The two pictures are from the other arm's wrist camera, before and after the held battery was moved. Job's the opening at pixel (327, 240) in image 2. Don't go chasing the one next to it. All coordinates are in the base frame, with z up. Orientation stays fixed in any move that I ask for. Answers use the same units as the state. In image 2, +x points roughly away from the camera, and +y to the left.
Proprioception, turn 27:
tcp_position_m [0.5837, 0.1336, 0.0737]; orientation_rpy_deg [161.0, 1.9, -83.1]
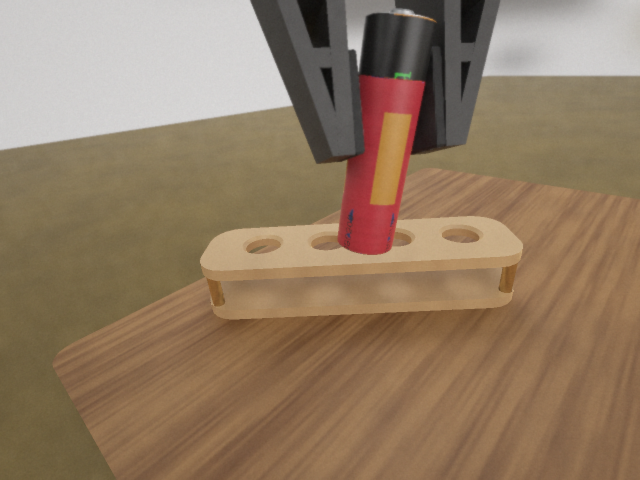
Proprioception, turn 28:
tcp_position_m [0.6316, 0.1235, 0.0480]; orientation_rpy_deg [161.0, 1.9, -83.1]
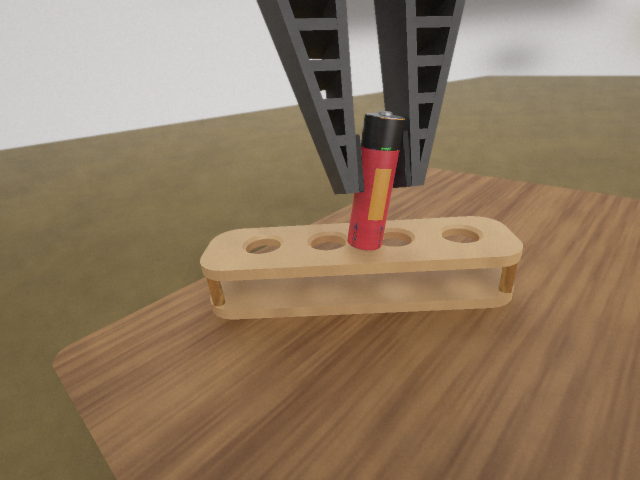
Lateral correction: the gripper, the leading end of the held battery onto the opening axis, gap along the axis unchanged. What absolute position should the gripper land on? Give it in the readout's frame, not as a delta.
[0.6404, 0.1376, 0.0480]
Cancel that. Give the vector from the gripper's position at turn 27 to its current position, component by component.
[0.0479, -0.0101, -0.0257]
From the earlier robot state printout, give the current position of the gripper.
[0.6316, 0.1235, 0.0480]
